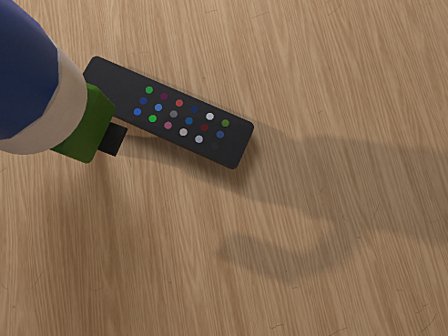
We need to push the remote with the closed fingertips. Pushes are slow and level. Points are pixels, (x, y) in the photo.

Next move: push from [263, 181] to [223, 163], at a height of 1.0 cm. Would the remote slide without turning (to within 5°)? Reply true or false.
true
